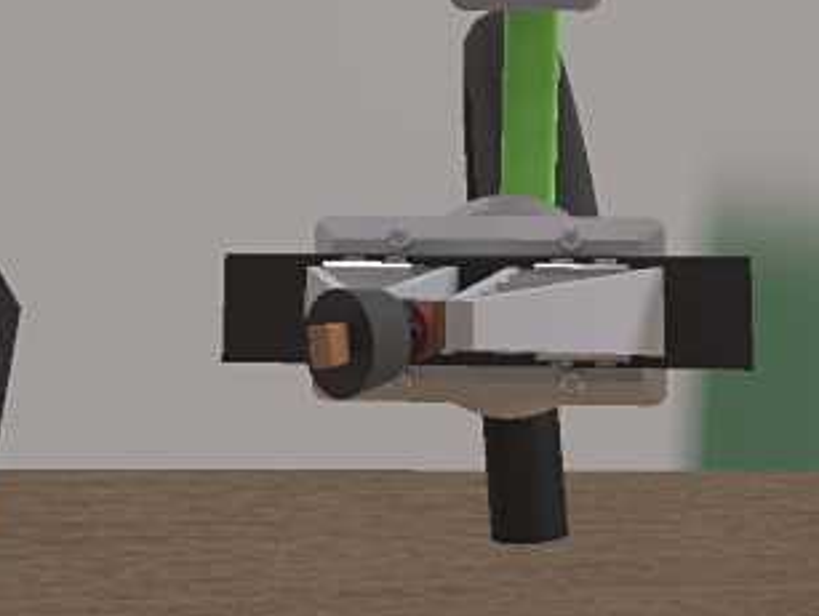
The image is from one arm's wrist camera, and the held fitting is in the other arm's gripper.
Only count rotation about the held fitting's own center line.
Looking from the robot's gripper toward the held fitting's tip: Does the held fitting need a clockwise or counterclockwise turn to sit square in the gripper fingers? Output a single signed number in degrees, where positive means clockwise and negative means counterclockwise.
-7
